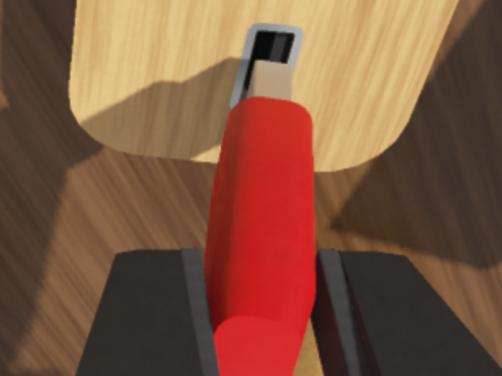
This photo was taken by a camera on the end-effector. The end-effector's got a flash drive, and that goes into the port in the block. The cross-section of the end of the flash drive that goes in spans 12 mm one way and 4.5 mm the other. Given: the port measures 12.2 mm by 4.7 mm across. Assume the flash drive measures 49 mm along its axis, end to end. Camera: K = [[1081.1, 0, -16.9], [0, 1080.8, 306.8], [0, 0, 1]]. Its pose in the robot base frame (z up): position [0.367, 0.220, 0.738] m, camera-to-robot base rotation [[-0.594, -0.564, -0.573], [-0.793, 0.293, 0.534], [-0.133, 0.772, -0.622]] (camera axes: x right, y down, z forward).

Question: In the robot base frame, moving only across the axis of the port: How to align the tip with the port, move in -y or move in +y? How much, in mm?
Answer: -y, 0.6 mm
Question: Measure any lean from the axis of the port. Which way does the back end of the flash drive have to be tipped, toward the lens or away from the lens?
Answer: Away from the lens
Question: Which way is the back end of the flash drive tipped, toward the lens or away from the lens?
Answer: Toward the lens
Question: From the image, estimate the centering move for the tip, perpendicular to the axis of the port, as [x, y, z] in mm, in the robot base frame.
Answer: [0.3, -0.6, 0.0]
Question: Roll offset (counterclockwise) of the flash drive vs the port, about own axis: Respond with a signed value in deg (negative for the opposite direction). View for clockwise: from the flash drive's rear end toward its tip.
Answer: 0
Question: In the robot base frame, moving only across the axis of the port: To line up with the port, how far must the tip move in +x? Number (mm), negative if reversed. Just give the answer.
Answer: 0.3
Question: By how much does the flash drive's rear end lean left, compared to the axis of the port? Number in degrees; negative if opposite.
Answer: 3
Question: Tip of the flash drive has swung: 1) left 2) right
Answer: 2
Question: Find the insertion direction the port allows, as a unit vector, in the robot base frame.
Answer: [0.00, 0.00, -1.00]
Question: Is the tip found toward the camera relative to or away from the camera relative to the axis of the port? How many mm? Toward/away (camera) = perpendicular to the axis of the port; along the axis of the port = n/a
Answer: Away, 0.5 mm
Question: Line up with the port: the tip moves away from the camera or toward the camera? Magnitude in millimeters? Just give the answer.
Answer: Toward, 0.5 mm
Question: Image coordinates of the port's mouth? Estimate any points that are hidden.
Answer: x=265, y=70
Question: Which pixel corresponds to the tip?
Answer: x=263, y=105
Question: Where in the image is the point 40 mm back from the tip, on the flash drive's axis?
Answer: x=252, y=309
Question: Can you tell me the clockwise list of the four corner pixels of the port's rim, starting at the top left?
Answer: x=256, y=29, x=296, y=32, x=274, y=109, x=237, y=106
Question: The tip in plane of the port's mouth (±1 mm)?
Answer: No
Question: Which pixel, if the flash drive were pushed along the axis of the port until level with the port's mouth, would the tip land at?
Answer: x=262, y=74
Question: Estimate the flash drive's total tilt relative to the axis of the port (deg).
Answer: 12°
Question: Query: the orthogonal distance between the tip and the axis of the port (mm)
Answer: 0.7 mm
